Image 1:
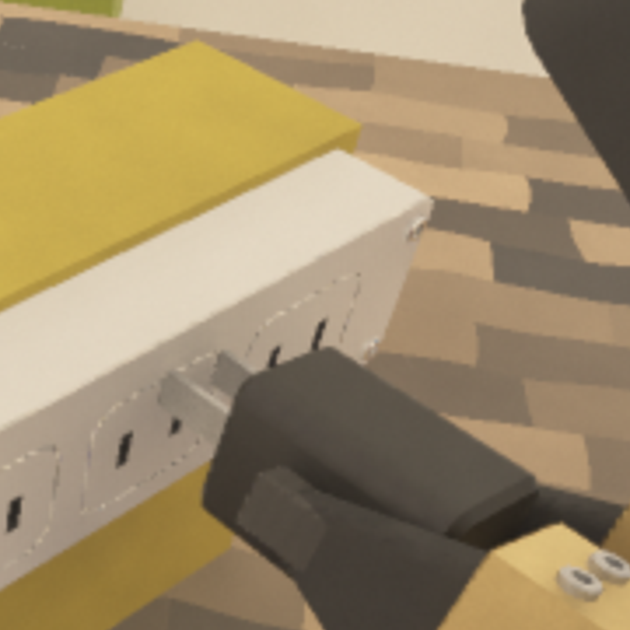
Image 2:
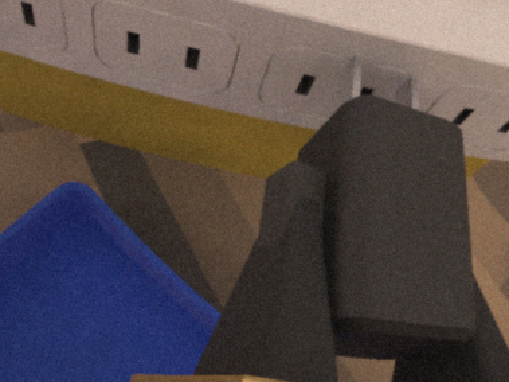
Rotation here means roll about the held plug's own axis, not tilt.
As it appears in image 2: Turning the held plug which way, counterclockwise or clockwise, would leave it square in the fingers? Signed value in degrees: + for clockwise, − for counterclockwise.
9
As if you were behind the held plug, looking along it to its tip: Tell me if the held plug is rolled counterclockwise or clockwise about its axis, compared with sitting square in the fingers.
Counterclockwise
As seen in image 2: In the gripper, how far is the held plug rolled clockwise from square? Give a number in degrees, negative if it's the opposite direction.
-9
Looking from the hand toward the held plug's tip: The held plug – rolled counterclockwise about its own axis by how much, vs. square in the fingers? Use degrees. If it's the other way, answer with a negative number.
9
